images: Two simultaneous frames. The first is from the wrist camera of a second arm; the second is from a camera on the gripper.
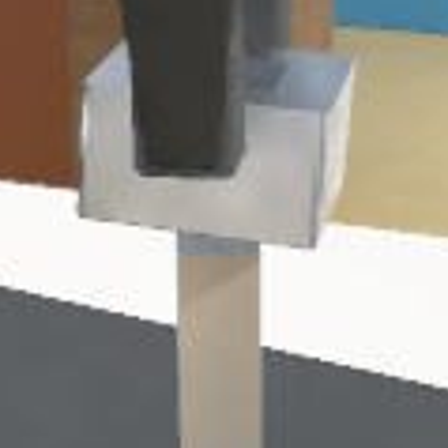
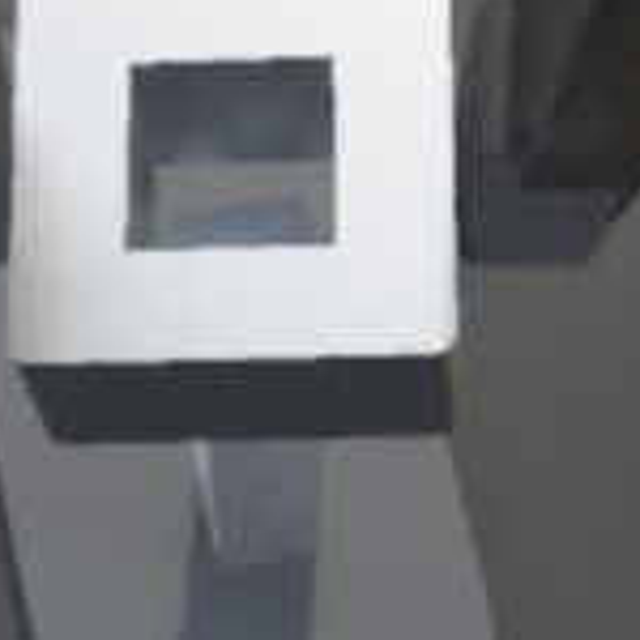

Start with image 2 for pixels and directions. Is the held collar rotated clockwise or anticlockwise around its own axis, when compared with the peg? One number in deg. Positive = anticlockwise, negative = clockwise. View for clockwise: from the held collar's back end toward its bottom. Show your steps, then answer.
Across its bottom, its midline runs from (51, 257) to (454, 245)
Matched to the peg, that would run from (55, 300) to (447, 202)
So it's rolled about 13° clockwise
Final answer: -13
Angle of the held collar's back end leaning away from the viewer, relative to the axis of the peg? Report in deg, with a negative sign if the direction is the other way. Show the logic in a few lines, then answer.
Bottom at (251, 251)
10 mm back along its center line: (237, 182)
If it were straight, that would be at (250, 195)
The difference has a component of 13.0 px away from the viewer
At about 16.45 px/mm, that's 13.0 / 16.45 = 0.8 mm
Its back end leans asin(0.8 / 10) = 5° that way, so its bottom points toward the viewer
Final answer: 5
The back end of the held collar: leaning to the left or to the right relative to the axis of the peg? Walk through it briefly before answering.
Bottom at (251, 251)
10 mm back along its center line: (237, 182)
If it were straight, that would be at (250, 195)
The difference has a component of 12.4 px to the left
At about 17.47 px/mm, that's 12.4 / 17.47 = 0.7 mm
Its back end leans asin(0.7 / 10) = 4° that way, so its bottom points to the right
Final answer: left
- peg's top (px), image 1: (217, 237)
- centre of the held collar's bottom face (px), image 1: (214, 199)
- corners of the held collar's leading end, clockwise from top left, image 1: (124, 153), (343, 181), (316, 252), (72, 218)
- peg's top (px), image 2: (250, 268)
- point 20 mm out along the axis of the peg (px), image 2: (247, 154)
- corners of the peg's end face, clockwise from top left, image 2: (167, 220), (301, 190), (334, 317), (199, 348)
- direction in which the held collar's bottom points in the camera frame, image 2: [0.09, 0.35, 0.93]
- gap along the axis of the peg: 4.4 mm
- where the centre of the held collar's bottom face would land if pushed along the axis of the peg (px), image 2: (252, 273)
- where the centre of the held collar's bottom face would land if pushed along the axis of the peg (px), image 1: (214, 237)
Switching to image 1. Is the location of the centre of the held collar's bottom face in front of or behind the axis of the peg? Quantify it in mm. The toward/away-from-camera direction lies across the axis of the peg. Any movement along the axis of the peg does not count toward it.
0.1 mm in front
